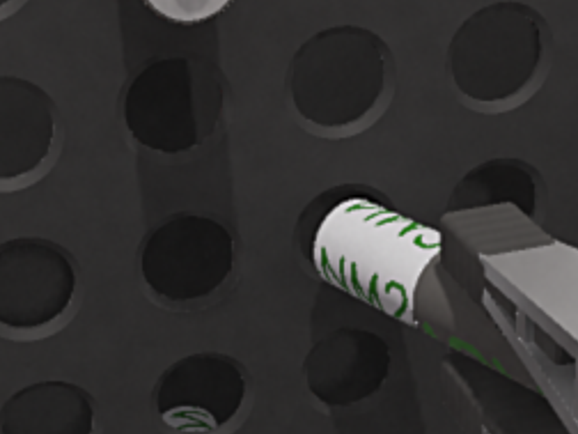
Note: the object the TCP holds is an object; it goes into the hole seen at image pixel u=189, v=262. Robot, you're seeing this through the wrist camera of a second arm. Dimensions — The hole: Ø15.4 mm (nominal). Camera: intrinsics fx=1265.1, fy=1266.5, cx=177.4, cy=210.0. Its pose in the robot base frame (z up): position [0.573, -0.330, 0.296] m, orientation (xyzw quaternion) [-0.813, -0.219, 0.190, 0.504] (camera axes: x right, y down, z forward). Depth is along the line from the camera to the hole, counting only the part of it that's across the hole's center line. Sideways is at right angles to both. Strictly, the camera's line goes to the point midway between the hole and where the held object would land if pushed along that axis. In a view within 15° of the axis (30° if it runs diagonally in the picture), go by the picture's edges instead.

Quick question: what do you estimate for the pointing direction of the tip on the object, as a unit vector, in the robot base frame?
[-0.92, 0.40, -0.02]

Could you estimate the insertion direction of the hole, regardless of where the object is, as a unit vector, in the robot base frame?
[-0.70, 0.71, 0.00]

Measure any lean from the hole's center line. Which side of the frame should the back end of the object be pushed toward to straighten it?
Left

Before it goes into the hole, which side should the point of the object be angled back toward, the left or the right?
It should be angled back toward the right.

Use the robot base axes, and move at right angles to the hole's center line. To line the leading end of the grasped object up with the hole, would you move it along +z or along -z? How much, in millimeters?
0.8 mm -z

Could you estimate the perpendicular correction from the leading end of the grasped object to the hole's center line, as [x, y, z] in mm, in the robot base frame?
[-18.0, -17.8, -0.8]
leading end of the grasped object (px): (347, 241)
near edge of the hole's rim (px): (166, 226)
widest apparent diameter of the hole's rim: 95 px
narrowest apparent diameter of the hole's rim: 83 px
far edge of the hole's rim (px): (212, 296)
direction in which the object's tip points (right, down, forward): [-0.54, -0.29, 0.79]
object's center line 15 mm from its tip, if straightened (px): (379, 283)
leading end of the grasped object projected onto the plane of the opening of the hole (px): (340, 231)
